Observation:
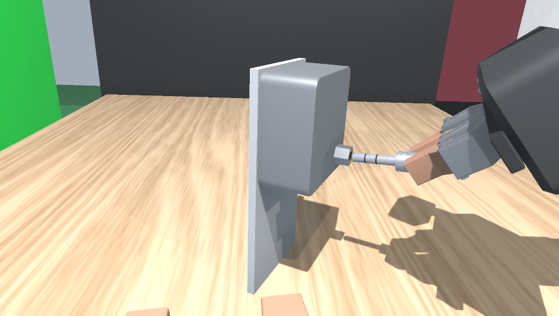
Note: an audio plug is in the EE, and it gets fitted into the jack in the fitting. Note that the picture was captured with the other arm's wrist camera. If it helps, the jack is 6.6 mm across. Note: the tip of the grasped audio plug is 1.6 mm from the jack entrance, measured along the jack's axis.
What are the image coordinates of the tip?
(352, 157)
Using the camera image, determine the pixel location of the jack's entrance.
(350, 156)
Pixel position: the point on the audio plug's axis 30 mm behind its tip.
(397, 161)
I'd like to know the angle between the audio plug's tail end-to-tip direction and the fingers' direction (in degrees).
33°
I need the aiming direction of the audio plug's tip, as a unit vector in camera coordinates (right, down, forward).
[-0.86, -0.09, 0.51]
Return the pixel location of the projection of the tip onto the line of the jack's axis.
(352, 156)
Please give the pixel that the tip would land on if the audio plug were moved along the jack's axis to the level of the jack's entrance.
(350, 156)
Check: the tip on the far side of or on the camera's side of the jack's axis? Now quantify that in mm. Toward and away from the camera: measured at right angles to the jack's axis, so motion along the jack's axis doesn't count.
Hard to tell from this view: probably between 12 mm to the camera's side and 1 mm to the far side. I'd look again from closer, or from another side.
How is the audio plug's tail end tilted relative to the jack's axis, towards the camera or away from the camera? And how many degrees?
Towards, 8°
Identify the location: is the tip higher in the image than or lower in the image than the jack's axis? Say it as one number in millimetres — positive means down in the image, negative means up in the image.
0
